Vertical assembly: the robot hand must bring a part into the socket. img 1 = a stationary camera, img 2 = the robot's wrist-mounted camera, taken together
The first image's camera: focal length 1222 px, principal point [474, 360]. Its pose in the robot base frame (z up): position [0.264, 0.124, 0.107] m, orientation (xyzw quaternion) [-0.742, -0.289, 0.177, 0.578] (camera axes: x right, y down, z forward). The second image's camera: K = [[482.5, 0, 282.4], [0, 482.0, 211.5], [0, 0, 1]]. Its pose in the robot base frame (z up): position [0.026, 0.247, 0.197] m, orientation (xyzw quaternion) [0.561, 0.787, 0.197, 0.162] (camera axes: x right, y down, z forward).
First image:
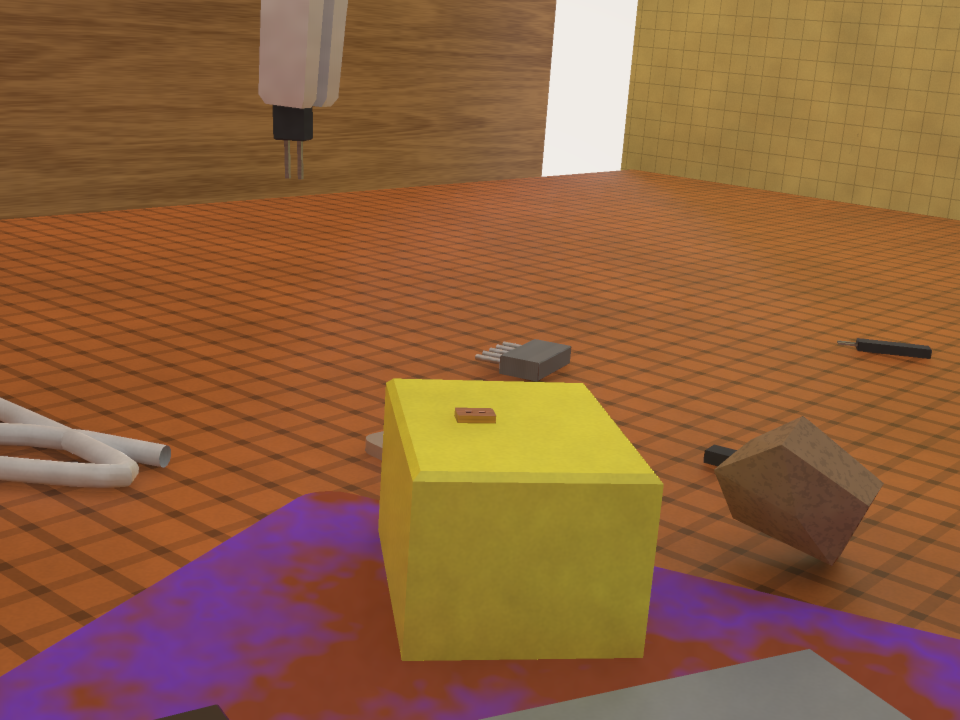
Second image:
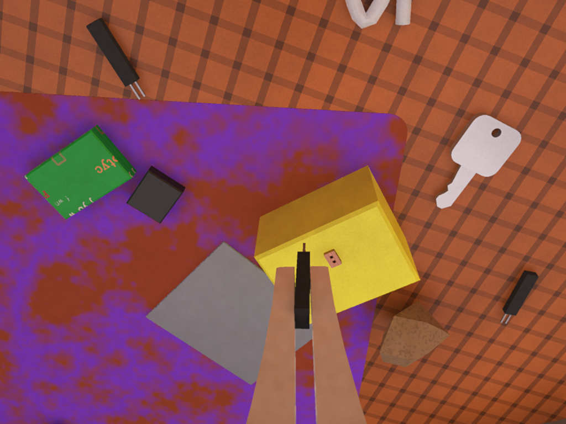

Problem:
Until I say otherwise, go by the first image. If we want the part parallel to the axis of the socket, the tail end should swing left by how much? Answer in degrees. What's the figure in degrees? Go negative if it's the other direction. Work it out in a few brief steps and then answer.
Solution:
Tip at [294, 178]
10 mm back along its center line: [292, 122]
If it were straight, that would be at [296, 122]
The difference has a component of 3.1 px left
At about 5.69 px/mm, that's 3.1 / 5.69 = 0.5 mm
Its tail end leans asin(0.5 / 10) = 3° that way, so its tip points right
So: -3
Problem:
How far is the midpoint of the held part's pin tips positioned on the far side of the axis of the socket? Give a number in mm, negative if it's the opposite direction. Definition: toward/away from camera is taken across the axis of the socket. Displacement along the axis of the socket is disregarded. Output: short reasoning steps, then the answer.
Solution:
The first image: tip at [294, 178], socket at [475, 411]
The second image: tip at [304, 247], socket at [332, 259]
Let g be the gap along the axis, d the offset away from the first image's camera, and s the offset to the right in the first image
s ≈ -35.5 mm
In the first image it looks 39.3 mm out along the axis: 0.95 g + 0.31 d + 0.02 s = 39.3
In the second image it looks -8.1 mm across the axis (right is positive): 0.96 d + 0.29 s = -8.1
Solving: g = 41.4 mm, d = 2.3 mm
So: 2.3
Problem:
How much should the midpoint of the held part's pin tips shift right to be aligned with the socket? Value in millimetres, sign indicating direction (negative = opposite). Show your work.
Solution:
Tip at [294, 178], socket at [475, 411]
Gap along the axis ≈ 41.5 mm
Pushed straight in, it lands at [287, 398]
Its miss has a component of 188.3 px left
Scale that way ≈ 5.31 px/mm
Offset = 188.3 / 5.31 = 35.5 mm
So: 35.5
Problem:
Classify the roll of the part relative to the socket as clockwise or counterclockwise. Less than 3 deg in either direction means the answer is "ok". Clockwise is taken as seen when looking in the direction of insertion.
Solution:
clockwise
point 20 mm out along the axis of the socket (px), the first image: [483, 308]
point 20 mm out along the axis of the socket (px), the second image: [335, 290]
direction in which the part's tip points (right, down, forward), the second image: [0.06, -0.45, 0.89]
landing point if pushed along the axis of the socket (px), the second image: [303, 185]
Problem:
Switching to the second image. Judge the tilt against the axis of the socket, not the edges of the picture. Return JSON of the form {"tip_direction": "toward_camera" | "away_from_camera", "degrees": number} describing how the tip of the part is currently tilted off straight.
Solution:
{"tip_direction": "away_from_camera", "degrees": 3}
